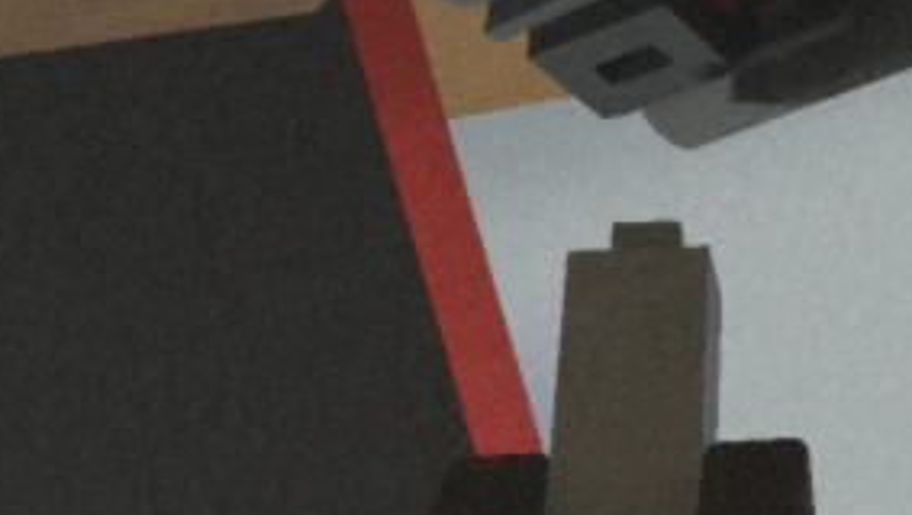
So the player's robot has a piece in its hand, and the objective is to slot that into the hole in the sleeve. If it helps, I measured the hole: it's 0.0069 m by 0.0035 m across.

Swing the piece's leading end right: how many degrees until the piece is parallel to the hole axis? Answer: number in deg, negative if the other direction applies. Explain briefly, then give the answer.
Leading end at (649, 229)
20 mm back along its center line: (637, 423)
If it were straight, that would be at (642, 426)
The difference has a component of 5.4 px left
At about 11.73 px/mm, that's 5.4 / 11.73 = 0.5 mm
Its rear end leans asin(0.5 / 20) = 1° that way, so its leading end points right
Final answer: -1
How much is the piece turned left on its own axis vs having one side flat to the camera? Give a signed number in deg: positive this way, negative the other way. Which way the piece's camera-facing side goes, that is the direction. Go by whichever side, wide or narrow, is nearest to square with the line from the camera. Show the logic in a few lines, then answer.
Across its leading end, its midline runs from (614, 230) to (683, 228)
Square to the camera, that would run from (614, 227) to (683, 231)
So it's rolled about 11° left
Final answer: 11
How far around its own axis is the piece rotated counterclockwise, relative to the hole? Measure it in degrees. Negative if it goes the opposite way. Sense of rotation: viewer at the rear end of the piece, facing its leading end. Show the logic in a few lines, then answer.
Across its leading end, its midline runs from (614, 230) to (683, 228)
Matched to the hole, that would run from (621, 238) to (677, 220)
So it's rolled about 26° clockwise
Final answer: -26
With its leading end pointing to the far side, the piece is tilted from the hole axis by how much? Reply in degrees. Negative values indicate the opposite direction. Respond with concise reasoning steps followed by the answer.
If it were straight, the piece would be seen about 59° from end-on
It's seen about 57° from end-on
Its rear end leans 59 - 57 = 2° to the near side, so its leading end points to the far side
Final answer: 2
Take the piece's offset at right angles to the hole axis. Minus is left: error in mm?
2.0 mm
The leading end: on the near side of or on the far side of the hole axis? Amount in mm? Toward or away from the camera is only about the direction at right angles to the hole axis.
7.4 mm to the far side
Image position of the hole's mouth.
(633, 65)
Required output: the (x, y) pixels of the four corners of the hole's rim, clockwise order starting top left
(590, 67), (653, 43), (675, 63), (613, 86)
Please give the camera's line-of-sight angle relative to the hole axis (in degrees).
54
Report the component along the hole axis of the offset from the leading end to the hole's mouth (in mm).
13.0
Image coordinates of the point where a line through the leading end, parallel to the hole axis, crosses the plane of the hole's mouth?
(652, 112)
